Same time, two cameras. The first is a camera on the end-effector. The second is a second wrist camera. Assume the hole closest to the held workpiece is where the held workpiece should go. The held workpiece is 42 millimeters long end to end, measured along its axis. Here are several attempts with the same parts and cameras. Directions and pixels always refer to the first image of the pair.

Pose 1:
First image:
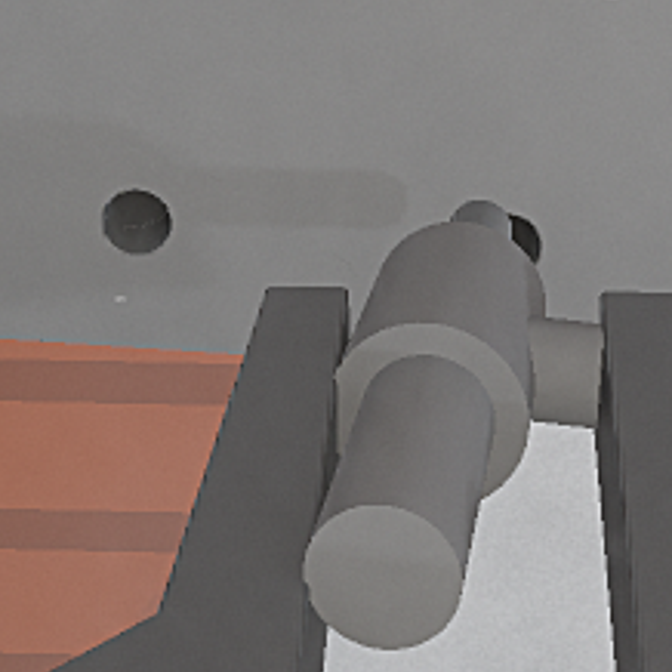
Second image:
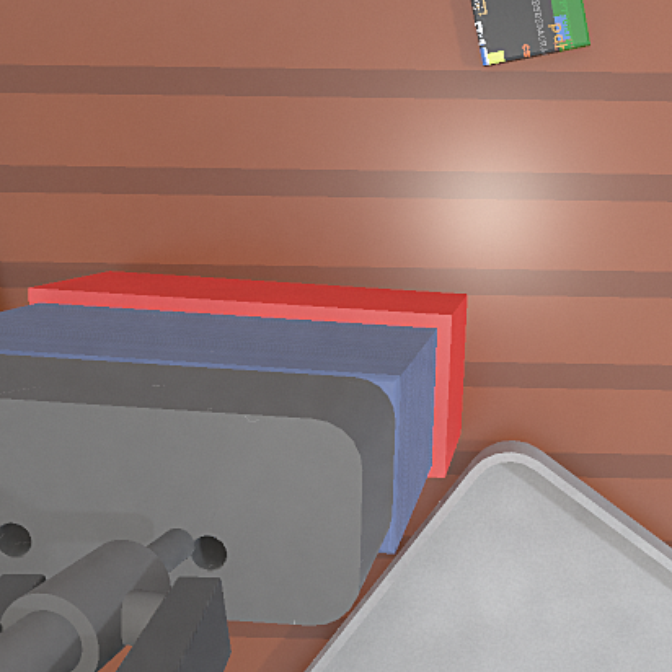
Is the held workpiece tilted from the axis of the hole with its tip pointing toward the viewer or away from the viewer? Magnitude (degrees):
0 deg

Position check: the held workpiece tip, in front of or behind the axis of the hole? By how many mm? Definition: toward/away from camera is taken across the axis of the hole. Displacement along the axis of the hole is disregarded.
4 mm in front

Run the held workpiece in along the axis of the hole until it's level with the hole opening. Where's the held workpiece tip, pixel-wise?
(481, 203)

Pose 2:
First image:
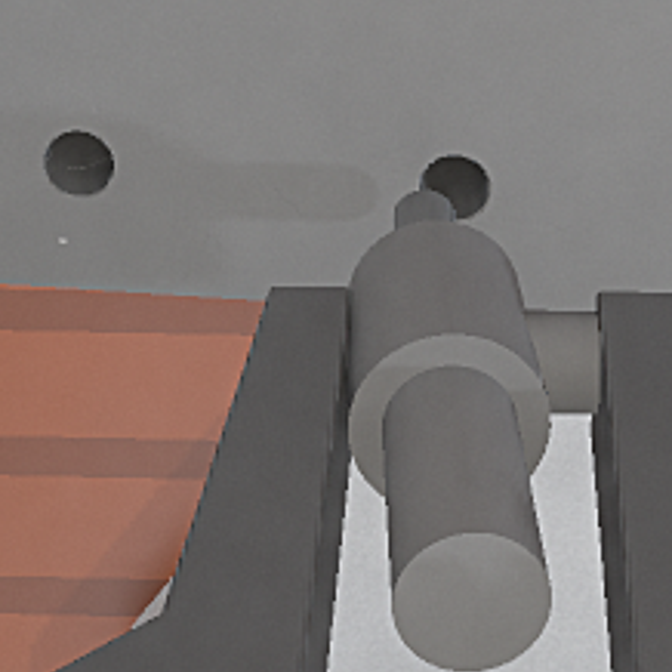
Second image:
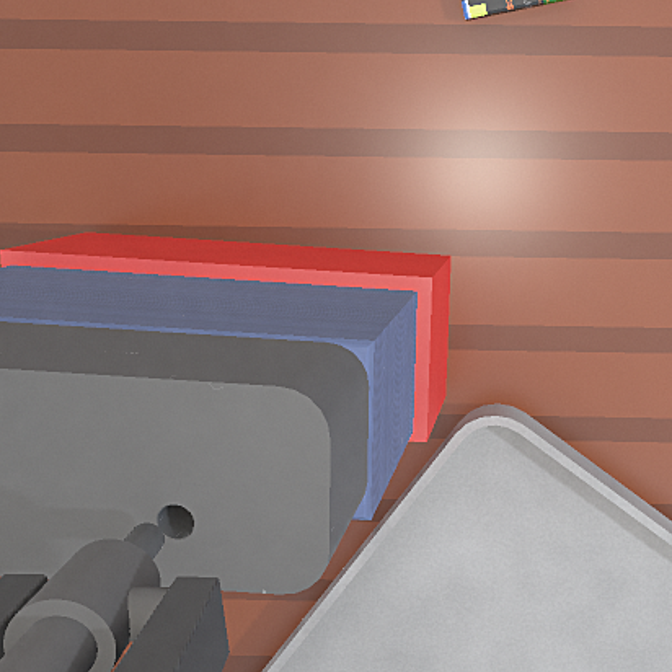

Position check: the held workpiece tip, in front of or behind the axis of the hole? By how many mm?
1 mm behind

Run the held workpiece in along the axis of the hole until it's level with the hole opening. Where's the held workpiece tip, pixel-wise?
(425, 195)

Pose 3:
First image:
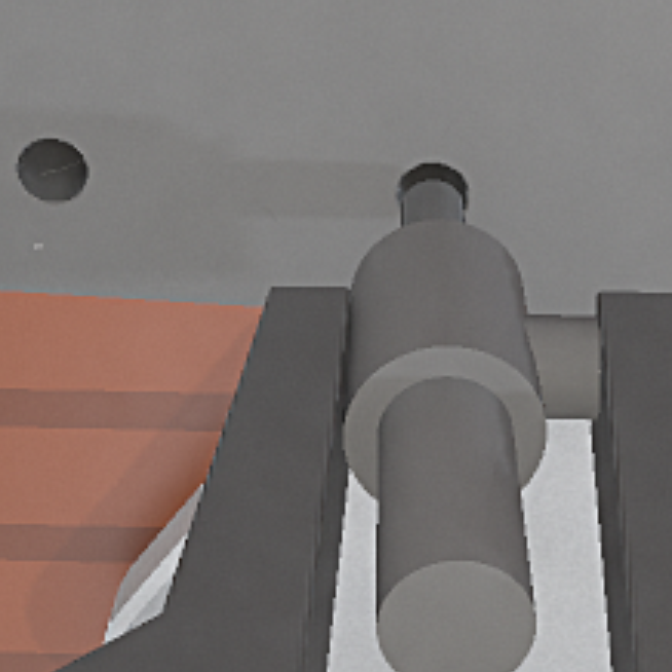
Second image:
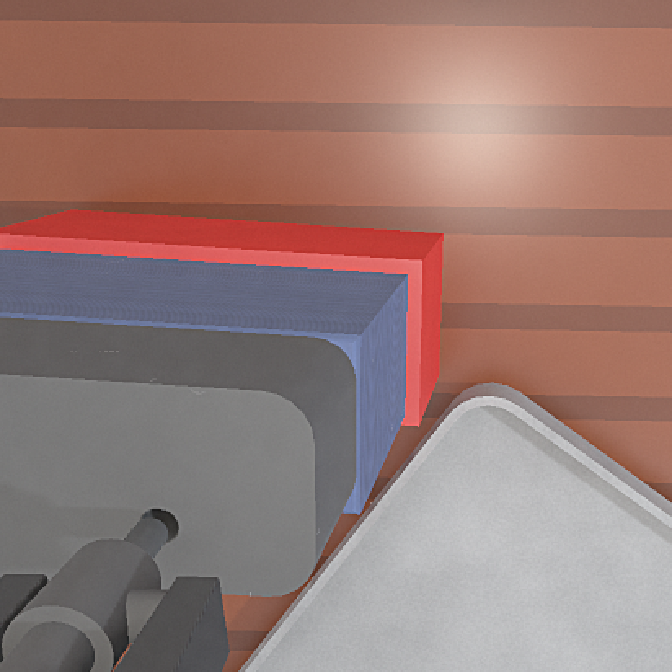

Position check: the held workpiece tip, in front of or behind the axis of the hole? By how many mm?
0 mm

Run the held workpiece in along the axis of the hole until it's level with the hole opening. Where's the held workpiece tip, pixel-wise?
(432, 192)
